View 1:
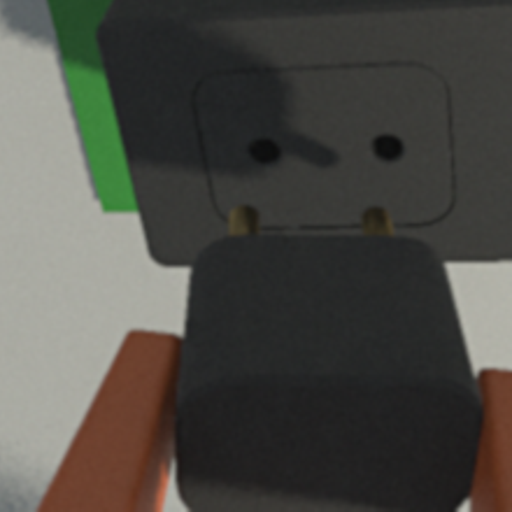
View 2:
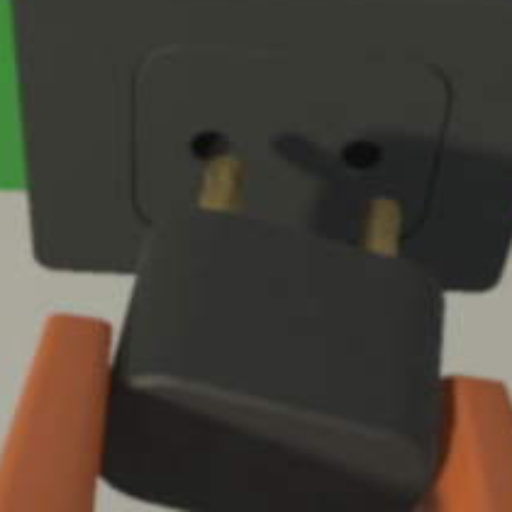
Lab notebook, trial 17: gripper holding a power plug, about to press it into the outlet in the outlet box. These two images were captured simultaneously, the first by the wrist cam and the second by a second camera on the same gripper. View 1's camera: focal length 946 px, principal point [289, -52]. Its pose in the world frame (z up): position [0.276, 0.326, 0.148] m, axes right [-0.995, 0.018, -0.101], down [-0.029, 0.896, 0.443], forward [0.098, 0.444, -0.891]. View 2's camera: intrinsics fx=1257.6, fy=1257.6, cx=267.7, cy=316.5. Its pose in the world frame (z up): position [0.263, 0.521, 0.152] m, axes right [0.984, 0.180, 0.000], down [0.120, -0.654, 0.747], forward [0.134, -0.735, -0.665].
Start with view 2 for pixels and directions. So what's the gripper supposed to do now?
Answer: Tilt the power plug's rear end 8 degrees right, pivoting on its leading end. Roll it 9 degrees counterclockwise, as seen from its rear end. Shift the power plug 2.3 mm left and 3.4 mm away from the camera. Then guide it straight in.

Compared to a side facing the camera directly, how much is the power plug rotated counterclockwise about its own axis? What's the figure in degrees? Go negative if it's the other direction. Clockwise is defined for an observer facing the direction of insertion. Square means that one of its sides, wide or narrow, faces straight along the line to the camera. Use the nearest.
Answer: -8
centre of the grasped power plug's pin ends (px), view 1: [310, 215]
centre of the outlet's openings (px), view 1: [325, 151]
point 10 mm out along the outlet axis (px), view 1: [320, 194]
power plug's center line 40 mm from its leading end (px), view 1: [328, 457]
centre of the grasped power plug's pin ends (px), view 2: [305, 187]
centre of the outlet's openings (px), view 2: [286, 153]
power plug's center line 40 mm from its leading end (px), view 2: [256, 471]
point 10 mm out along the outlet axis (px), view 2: [287, 207]
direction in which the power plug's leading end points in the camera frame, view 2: [0.14, -0.76, 0.63]
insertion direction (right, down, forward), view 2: [0.00, -0.75, 0.67]
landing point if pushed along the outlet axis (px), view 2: [304, 131]
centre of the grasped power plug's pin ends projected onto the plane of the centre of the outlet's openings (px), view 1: [315, 169]

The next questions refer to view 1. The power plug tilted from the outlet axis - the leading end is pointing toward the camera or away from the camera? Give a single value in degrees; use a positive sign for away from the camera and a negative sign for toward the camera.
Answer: 4
